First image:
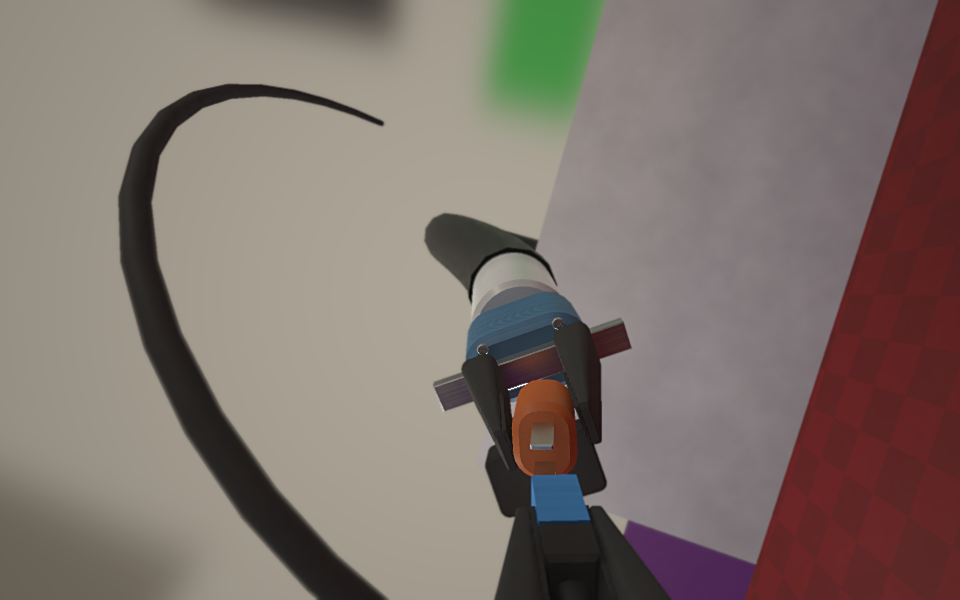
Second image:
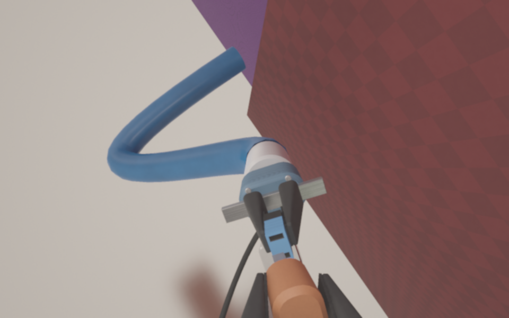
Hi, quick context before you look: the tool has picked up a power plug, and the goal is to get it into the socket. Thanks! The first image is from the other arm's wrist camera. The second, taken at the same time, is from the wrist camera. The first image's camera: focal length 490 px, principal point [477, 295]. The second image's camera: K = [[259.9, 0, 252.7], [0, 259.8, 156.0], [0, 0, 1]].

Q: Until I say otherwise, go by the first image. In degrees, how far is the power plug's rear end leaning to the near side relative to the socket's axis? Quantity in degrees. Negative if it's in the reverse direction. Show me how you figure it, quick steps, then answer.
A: Leading end at [542, 468]
30 mm back along its center line: [545, 424]
If it were straight, that would be at [532, 415]
The difference has a component of 10.2 px to the far side
At about 2.66 px/mm, that's 10.2 / 2.66 = 3.8 mm
Its rear end leans asin(3.8 / 30) = 7° that way, so its leading end points to the near side
So: -7
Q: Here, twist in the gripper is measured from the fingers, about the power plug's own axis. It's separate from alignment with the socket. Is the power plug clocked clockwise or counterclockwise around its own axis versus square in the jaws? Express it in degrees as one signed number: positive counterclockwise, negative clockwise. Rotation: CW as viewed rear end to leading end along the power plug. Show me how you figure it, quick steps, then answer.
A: Across its leading end, its midline runs from [531, 468] to [554, 469]
Square in the fingers, that would run from [532, 471] to [553, 466]
So it's rolled about 16° counterclockwise
So: 16
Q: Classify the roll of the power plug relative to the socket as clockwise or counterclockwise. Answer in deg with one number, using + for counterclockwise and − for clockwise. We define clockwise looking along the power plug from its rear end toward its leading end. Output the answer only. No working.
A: -3
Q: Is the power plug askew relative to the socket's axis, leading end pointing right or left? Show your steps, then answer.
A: Leading end at [542, 468]
30 mm back along its center line: [545, 424]
If it were straight, that would be at [532, 415]
The difference has a component of 11.3 px right
At about 2.96 px/mm, that's 11.3 / 2.96 = 3.8 mm
Its rear end leans asin(3.8 / 30) = 7° that way, so its leading end points left
So: Left
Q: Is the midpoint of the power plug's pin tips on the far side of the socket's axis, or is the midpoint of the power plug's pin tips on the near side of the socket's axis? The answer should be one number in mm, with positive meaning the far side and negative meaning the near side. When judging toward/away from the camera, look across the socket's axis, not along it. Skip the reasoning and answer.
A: -3.4
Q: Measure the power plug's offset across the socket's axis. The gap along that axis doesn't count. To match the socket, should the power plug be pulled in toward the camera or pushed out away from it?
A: Pushed out
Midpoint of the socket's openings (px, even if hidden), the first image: [553, 507]
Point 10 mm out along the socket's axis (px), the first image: [548, 482]
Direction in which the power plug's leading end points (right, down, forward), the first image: [-0.16, 0.16, -0.97]
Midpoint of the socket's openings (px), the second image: [279, 246]
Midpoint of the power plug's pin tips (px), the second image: [281, 265]
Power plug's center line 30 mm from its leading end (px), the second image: [295, 303]
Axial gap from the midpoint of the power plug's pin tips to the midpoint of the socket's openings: 11.8 mm
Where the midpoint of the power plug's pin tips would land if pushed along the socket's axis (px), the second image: [279, 252]
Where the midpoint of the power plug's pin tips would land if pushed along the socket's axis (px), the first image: [548, 496]
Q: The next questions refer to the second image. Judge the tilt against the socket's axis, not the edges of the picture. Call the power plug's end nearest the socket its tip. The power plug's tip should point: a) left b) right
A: b
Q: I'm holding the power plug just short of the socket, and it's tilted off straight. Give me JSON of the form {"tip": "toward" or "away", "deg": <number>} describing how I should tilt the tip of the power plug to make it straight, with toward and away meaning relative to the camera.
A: {"tip": "toward", "deg": 7}
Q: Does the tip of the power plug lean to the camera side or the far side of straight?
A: It leans to the far side, by 7°.
